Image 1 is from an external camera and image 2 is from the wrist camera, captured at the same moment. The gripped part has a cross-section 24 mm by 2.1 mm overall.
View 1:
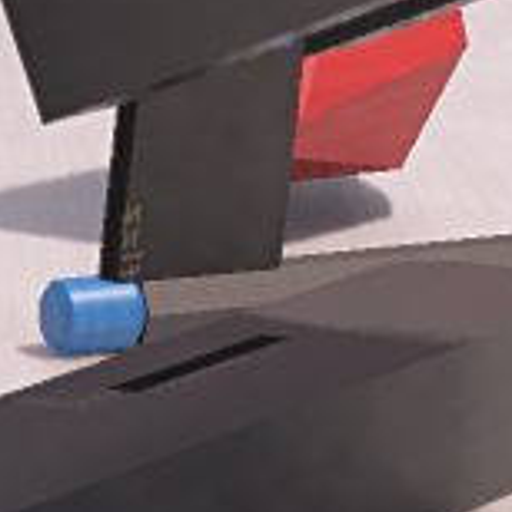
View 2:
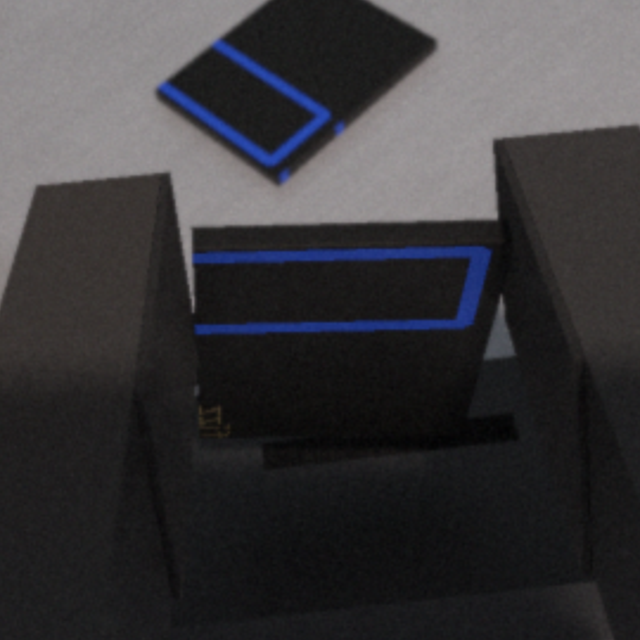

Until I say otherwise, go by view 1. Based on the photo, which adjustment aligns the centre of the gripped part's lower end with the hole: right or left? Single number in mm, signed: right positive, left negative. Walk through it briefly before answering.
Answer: Bottom at (190, 275), hole at (200, 362)
Gap along the axis ≈ 8.9 mm
Pushed straight in, it lands at (190, 378)
Its miss has a component of 10.3 px left
Scale that way ≈ 11.84 px/mm
Offset = 10.3 / 11.84 = 0.9 mm
=> 0.9
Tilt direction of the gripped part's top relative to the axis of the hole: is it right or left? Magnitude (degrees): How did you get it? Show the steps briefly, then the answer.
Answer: Bottom at (190, 275)
10 mm back along its center line: (203, 157)
If it were straight, that would be at (190, 158)
The difference has a component of 13.0 px right
At about 11.96 px/mm, that's 13.0 / 11.96 = 1.1 mm
Its top leans asin(1.1 / 10) = 6° that way, so its bottom points left
=> 6° right
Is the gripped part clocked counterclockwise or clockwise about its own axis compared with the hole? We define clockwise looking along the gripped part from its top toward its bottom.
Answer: Clockwise
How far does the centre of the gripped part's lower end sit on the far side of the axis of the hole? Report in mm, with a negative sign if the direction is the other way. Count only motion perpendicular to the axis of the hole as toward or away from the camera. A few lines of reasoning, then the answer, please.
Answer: View 1: bottom at (190, 275), hole at (200, 362)
View 2: bottom at (329, 426), hole at (388, 441)
Let g be the gap along the axis, d the offset away from view 1's camera, and s the offset to the right in view 1
s ≈ -0.9 mm
In view 1 it looks 7.4 mm out along the axis: 0.98 g + 0.22 d = 7.4
In view 2 it looks -5.3 mm across the axis (right is positive): 0.79 d + 0.61 s = -5.3
Solving: g = 8.9 mm, d = -6.0 mm
=> -6.0
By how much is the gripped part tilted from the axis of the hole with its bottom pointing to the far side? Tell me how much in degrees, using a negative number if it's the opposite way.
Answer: -4
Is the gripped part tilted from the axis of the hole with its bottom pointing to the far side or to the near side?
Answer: Near side
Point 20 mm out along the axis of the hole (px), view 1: (200, 132)
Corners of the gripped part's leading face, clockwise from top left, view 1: (96, 280), (260, 265), (280, 269), (117, 284)
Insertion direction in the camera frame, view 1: [0.00, 0.99, 0.14]
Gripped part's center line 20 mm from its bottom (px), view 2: (342, 315)
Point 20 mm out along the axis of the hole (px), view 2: (379, 331)
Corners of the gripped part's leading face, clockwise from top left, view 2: (198, 418), (458, 413), (461, 434), (199, 439)
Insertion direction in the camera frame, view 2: [0.17, 0.70, 0.70]
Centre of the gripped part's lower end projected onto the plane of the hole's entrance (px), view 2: (335, 471)
